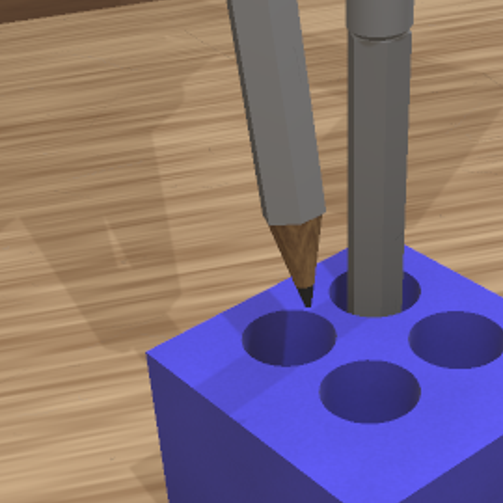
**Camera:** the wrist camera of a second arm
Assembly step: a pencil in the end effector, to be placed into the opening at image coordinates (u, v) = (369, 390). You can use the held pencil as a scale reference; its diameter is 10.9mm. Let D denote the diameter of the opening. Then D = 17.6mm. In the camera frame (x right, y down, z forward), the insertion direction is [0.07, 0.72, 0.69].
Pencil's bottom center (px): [308, 306]
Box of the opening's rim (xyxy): [319, 360, 420, 423]
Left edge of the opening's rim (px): [318, 391]
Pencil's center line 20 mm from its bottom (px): [290, 191]
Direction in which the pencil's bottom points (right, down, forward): [0.18, 0.82, 0.54]
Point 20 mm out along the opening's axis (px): [371, 294]
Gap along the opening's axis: 14.4 mm
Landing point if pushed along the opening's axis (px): [310, 373]
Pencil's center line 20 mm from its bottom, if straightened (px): [304, 200]

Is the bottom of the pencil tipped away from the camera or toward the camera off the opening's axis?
Toward

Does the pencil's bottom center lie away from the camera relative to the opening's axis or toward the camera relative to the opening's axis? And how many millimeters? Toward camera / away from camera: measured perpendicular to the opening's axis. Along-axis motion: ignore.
5.1 mm away

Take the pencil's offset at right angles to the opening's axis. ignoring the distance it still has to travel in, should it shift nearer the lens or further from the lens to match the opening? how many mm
nearer the lens, 5.1 mm

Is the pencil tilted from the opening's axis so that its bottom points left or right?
Right

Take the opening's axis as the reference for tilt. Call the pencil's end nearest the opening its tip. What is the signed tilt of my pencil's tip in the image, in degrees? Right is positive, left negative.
7°

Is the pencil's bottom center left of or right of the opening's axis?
Left

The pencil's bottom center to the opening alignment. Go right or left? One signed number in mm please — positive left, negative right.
-10.3
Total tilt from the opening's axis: 12°
